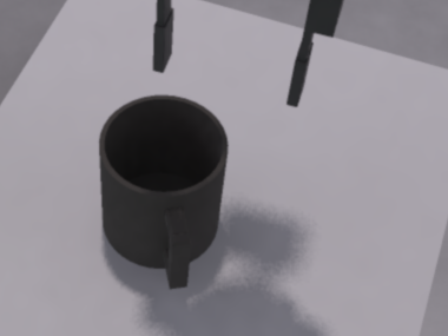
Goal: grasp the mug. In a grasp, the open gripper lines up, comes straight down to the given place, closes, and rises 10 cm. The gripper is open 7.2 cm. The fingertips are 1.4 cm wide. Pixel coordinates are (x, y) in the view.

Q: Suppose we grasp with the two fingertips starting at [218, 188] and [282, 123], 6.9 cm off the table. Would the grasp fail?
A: Yes
